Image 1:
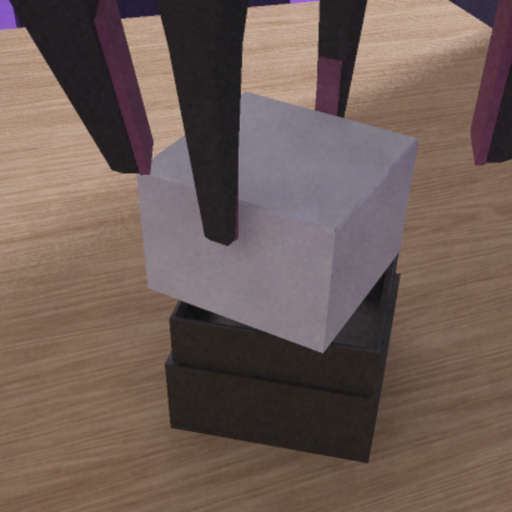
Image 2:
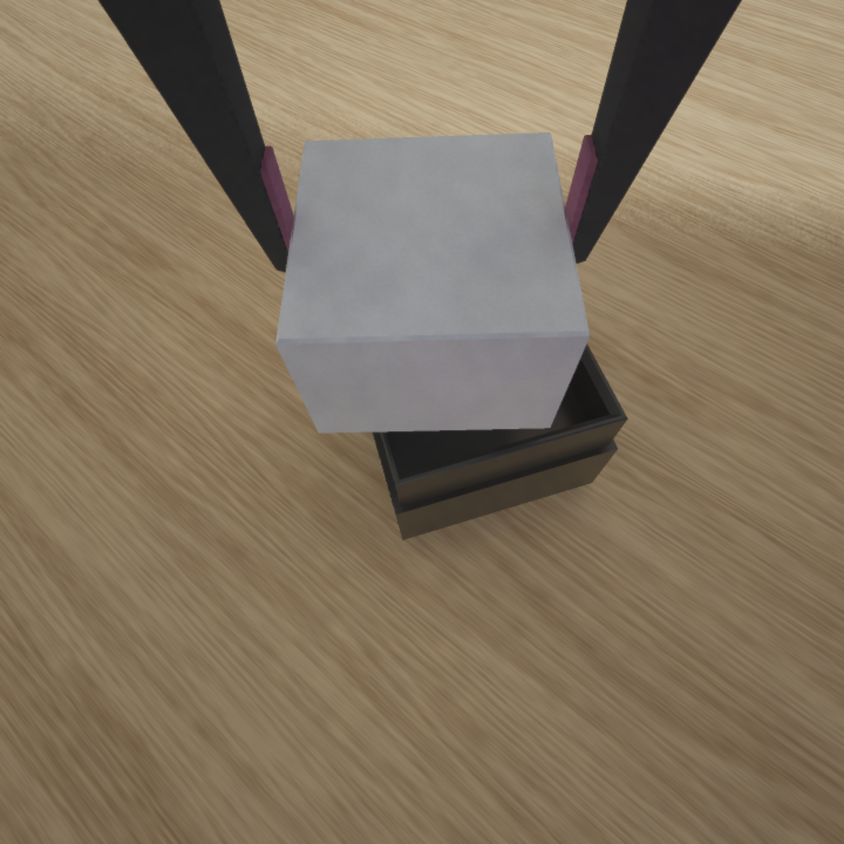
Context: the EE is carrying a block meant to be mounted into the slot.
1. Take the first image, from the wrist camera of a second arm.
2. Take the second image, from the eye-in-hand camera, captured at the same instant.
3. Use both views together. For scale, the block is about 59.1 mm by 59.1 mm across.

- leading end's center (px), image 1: (279, 270)
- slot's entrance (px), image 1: (294, 273)
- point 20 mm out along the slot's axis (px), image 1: (297, 221)
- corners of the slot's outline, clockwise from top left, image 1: (230, 214), (392, 238), (371, 344), (182, 313)
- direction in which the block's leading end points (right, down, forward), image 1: [-0.05, 0.71, 0.70]
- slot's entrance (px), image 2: (474, 352)
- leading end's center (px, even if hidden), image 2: (431, 337)
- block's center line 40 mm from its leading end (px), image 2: (429, 225)
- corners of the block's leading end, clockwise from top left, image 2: (336, 263), (523, 257), (546, 426), (322, 431)
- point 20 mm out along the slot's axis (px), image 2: (479, 309)
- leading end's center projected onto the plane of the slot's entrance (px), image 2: (432, 355)
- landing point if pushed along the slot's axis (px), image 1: (278, 293)
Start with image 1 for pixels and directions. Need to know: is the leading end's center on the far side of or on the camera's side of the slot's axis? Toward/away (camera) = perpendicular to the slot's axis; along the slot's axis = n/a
camera's side
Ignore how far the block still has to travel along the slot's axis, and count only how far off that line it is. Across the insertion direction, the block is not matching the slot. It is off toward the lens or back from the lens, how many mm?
Toward the lens, 11.6 mm.
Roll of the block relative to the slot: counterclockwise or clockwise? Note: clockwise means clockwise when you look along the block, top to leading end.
clockwise
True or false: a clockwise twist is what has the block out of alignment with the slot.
True
